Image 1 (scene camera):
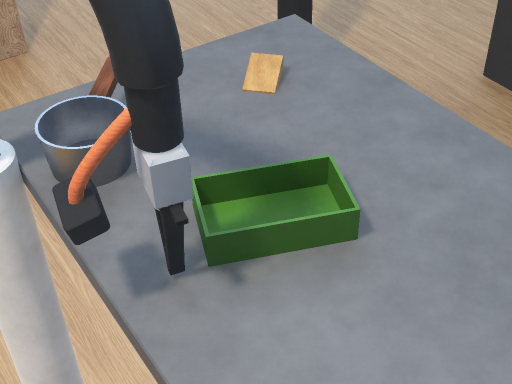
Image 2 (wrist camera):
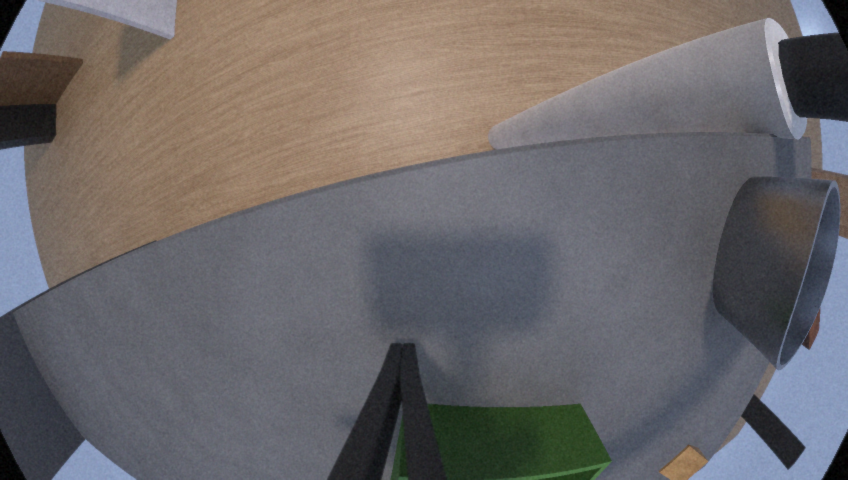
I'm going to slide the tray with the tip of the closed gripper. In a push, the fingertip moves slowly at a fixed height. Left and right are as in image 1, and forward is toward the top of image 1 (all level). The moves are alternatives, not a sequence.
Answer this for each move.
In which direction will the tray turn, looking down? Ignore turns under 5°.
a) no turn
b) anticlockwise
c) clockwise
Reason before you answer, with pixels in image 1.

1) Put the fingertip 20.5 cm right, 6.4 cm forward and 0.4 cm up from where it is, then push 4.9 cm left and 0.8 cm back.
Center of mass: (272, 212)
Path: (369, 221) to (325, 227)
Looking along the push, its line passes 3.2 cm left of the center of mass.
Pushing on the left turns it clockwise.
Answer: c

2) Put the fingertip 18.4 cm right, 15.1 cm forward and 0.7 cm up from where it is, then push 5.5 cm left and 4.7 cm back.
Center of mass: (272, 212)
Path: (343, 170) to (298, 197)
The line of the push goes through the center of mass.
That leaves almost no lever to turn it.
Answer: a

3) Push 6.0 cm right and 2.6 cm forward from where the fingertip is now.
Center of mass: (272, 212)
Path: (176, 270) to (235, 251)
Looking along the push, its line passes 3.2 cm right of the center of mass.
Pushing on the right turns it counterclockwise.
Answer: b

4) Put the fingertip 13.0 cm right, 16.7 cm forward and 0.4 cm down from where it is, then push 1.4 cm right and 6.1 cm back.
Center of mass: (272, 212)
Path: (296, 169) to (311, 202)
Looking along the push, its line passes 5.0 cm left of the center of mass.
Pushing on the left turns it clockwise.
Answer: c

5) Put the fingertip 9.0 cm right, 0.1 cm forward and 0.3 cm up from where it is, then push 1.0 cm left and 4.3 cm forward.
Center of mass: (272, 212)
Path: (264, 266) to (254, 237)
Looking along the push, its line passes 2.7 cm left of the center of mass.
Pushing on the left turns it clockwise.
Answer: c

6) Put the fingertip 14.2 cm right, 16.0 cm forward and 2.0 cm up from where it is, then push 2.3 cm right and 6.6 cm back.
Center of mass: (272, 212)
Path: (307, 157) to (332, 193)
Looking along the push, its line passes 6.7 cm left of the center of mass.
Pushing on the left turns it clockwise.
Answer: c

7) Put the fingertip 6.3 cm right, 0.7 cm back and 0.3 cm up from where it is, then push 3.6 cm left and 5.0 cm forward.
Center of mass: (272, 212)
Path: (237, 272) to (204, 239)
Looking along the push, its line passes 8.0 cm left of the center of mass.
Pushing on the left turns it clockwise.
Answer: c
